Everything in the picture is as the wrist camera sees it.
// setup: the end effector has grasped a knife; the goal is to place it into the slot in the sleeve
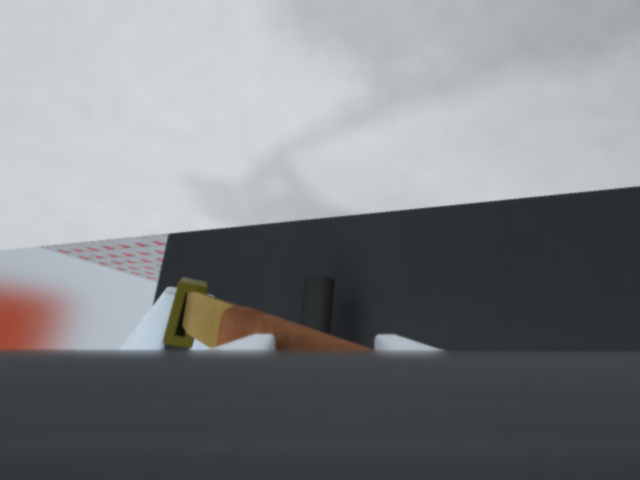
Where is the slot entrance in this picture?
(185, 314)
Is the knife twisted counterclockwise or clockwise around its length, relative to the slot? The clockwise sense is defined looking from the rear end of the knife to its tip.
Counterclockwise
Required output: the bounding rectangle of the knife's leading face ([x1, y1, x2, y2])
[182, 293, 190, 325]
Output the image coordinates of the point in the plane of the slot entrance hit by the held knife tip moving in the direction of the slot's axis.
(186, 307)
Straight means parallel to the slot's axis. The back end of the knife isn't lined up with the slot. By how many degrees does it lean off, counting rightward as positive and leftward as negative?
+21°
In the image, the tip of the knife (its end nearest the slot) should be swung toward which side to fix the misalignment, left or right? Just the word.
right
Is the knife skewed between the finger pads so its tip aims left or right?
Left
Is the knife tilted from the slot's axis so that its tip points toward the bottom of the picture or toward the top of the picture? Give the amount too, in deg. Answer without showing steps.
3 deg up
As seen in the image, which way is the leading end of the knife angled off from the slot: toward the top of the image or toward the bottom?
top
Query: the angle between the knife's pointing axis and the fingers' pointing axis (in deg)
38
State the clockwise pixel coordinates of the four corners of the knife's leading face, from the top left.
(187, 293), (190, 293), (185, 325), (182, 325)
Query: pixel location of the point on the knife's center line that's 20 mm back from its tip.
(205, 318)
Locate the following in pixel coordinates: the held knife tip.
(186, 309)
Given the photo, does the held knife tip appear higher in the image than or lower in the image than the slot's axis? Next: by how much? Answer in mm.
3.0 mm higher
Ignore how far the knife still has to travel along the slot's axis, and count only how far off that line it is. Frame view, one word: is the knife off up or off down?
up
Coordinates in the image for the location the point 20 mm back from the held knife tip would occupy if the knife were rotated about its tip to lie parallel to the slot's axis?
(184, 317)
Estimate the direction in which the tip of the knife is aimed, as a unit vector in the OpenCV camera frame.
[-0.61, -0.02, 0.79]
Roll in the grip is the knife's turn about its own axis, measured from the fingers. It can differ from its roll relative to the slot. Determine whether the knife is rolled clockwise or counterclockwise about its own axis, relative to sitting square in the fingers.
Clockwise
